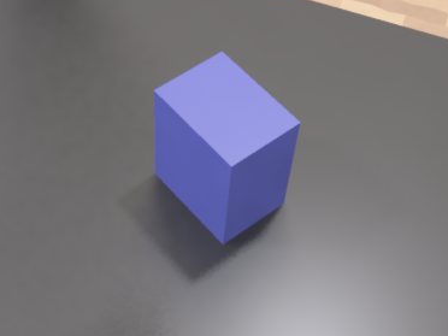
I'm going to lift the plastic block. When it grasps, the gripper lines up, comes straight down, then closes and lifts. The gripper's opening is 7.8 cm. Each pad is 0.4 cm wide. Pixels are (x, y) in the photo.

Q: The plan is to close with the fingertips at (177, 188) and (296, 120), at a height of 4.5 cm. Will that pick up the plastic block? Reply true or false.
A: true
